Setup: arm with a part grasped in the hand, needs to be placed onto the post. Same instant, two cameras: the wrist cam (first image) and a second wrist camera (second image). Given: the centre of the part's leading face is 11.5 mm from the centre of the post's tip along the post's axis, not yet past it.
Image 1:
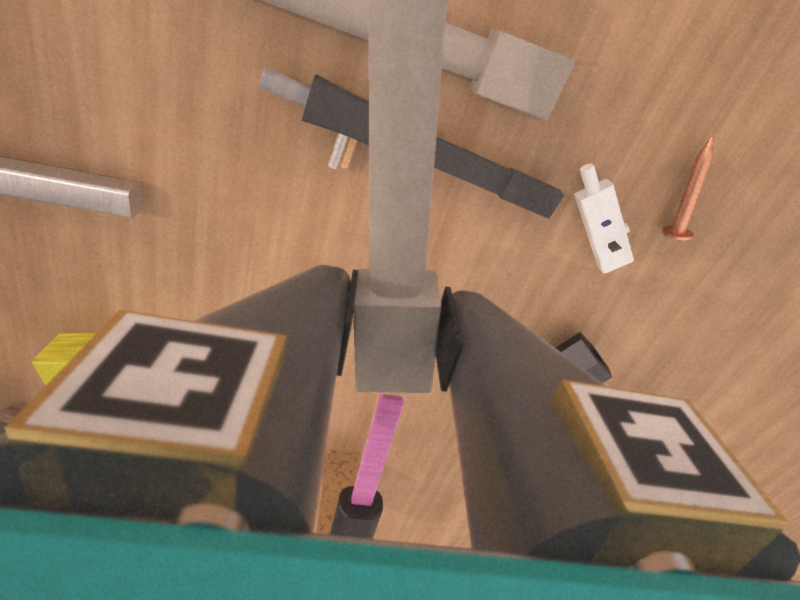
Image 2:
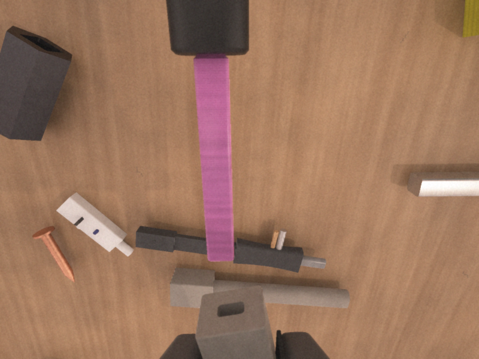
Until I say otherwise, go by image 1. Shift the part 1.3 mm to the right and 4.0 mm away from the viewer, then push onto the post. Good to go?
No. Swing the part's back end 10 deg to the right and 3 deg away from the viewer, pivoting on its leading end. Then make that move, and slide it straight on.

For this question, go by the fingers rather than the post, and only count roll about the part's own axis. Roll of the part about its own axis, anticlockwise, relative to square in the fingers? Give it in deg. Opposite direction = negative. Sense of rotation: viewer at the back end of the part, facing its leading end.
0
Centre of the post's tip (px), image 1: [392, 397]
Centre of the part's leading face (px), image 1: [393, 371]
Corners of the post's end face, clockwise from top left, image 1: [382, 393], [401, 396], [401, 401], [382, 398]
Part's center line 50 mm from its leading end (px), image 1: [402, 132]
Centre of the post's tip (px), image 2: [221, 259]
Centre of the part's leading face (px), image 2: [230, 309]
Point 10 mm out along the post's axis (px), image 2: [222, 292]
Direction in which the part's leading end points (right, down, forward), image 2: [-0.19, -0.92, -0.35]
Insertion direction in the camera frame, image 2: [-0.01, -0.93, -0.37]
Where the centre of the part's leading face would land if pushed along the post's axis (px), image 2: [229, 269]
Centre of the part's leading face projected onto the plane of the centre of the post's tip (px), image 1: [383, 408]

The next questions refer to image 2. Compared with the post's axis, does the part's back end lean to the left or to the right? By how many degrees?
Right, 10 deg

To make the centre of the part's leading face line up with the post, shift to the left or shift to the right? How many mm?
Left, 1.7 mm

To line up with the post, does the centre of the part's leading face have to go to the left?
Yes
